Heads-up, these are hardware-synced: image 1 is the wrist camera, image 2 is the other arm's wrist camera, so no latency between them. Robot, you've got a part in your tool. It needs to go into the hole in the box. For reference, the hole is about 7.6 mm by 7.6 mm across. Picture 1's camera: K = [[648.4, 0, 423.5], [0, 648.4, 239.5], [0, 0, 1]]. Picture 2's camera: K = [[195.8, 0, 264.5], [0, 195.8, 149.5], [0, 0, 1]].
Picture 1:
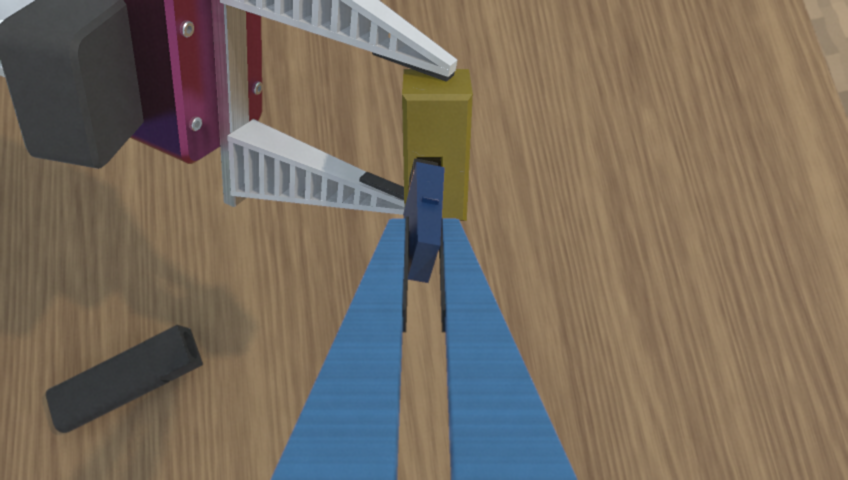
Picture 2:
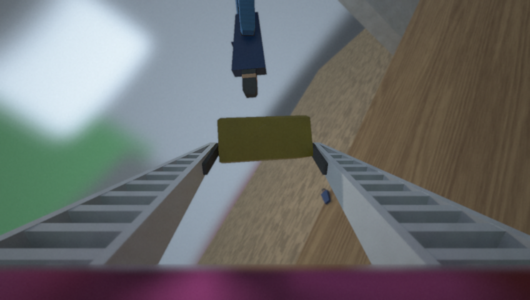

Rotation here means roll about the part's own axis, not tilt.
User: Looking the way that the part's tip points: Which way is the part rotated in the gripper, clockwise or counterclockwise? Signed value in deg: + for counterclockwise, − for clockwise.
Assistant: -13
